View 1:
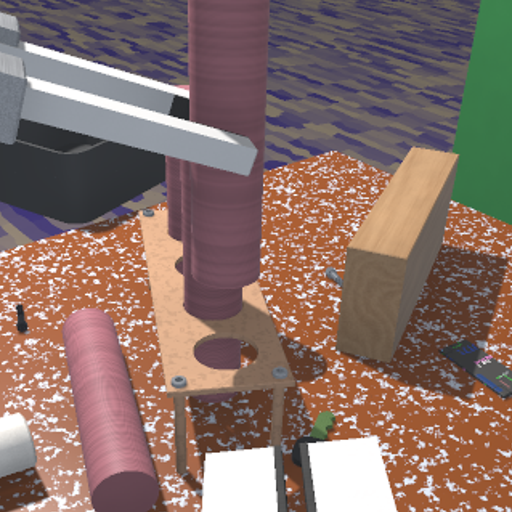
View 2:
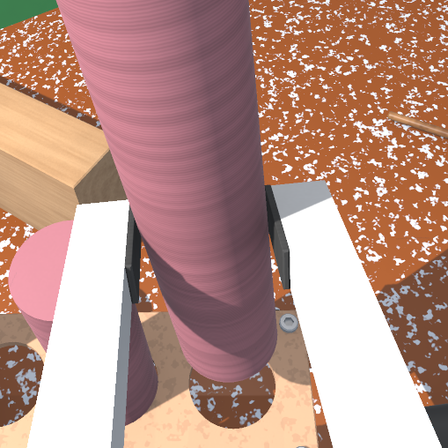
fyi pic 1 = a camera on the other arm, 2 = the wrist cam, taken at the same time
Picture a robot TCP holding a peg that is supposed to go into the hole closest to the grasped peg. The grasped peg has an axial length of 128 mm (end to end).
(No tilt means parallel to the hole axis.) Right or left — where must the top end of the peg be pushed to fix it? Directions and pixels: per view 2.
It must be pushed to the right.
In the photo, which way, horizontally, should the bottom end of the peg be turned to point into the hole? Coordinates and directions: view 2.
Left
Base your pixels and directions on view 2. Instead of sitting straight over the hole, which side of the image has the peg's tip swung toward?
Right
